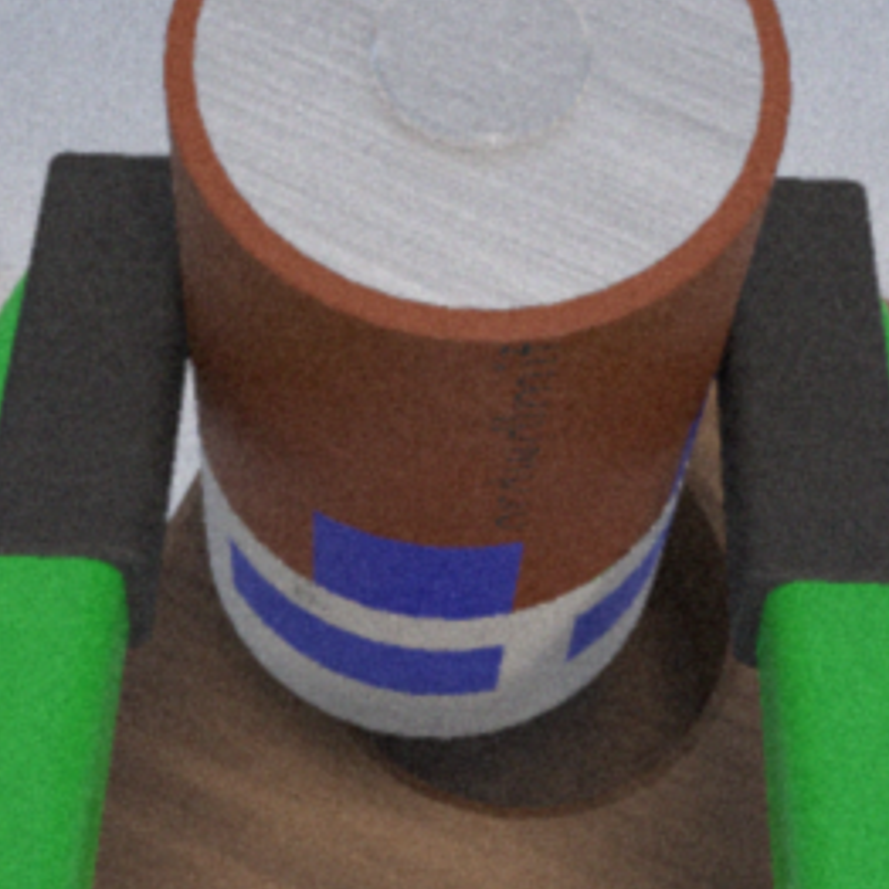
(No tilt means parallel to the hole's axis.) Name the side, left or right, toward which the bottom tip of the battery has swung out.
left
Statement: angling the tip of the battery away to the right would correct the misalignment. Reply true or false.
true
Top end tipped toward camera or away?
away
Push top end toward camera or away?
toward
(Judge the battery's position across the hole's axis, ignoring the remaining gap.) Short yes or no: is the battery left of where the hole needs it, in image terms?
Yes
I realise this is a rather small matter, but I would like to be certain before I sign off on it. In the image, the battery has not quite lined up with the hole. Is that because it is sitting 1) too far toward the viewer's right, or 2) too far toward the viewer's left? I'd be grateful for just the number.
2
